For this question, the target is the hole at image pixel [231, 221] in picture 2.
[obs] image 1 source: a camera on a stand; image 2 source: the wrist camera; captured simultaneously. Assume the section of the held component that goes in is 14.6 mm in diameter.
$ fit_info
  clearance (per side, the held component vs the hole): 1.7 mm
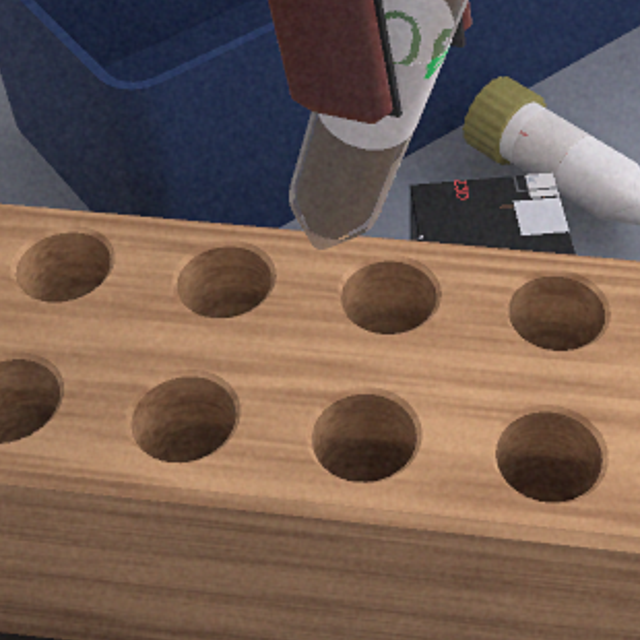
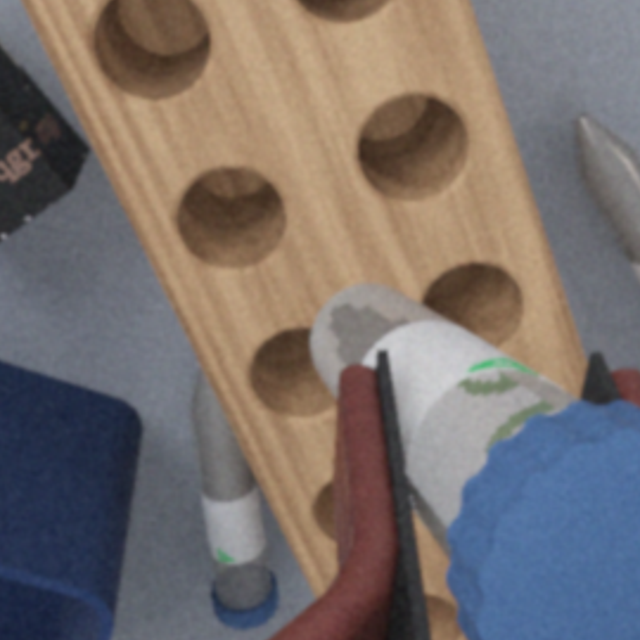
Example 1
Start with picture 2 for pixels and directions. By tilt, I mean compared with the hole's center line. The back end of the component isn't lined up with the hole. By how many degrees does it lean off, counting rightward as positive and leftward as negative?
+7°
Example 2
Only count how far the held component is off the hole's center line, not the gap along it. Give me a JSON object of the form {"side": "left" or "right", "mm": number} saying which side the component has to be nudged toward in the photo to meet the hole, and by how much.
{"side": "left", "mm": 15}
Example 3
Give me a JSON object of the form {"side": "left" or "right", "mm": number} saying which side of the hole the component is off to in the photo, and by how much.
{"side": "right", "mm": 15}
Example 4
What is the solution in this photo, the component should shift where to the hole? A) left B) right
A
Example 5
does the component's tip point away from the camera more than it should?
yes
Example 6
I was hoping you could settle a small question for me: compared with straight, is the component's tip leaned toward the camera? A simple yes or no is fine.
No
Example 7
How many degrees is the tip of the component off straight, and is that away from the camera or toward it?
17°, away from the camera
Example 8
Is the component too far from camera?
Yes
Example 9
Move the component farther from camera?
No
